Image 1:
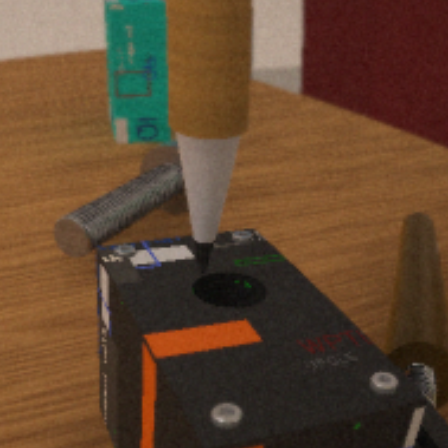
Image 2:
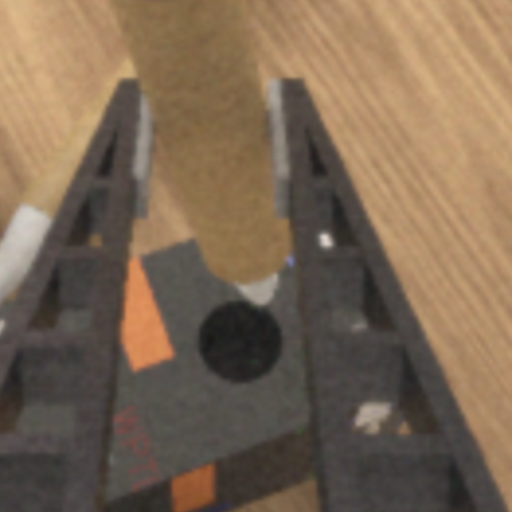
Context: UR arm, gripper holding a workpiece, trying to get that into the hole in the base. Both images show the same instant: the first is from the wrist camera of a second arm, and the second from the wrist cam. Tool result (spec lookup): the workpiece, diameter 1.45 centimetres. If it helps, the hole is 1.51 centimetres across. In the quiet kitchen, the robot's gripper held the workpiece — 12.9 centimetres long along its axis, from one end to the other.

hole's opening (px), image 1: [229, 289]
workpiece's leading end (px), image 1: [202, 271]
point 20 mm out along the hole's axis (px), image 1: [234, 194]
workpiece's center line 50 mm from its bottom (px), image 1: [209, 27]
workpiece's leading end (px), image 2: [264, 308]
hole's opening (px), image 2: [240, 340]
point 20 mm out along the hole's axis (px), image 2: [242, 301]
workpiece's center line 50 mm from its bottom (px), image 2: [233, 194]
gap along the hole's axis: 2 mm
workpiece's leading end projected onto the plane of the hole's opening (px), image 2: [264, 311]
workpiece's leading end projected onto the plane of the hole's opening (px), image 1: [202, 277]
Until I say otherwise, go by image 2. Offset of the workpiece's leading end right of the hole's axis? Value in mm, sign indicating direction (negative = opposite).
+4
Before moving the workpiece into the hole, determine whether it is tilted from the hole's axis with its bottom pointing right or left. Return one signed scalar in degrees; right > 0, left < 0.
+7
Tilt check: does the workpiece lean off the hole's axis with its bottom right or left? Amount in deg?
right, 7°
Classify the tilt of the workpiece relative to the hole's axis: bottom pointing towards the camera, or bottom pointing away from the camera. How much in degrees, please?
away, 1°
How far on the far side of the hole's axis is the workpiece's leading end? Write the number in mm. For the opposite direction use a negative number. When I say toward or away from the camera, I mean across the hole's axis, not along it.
+6
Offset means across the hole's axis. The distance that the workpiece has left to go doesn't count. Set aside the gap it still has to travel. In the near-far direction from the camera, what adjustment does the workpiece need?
Move it nearer the camera.
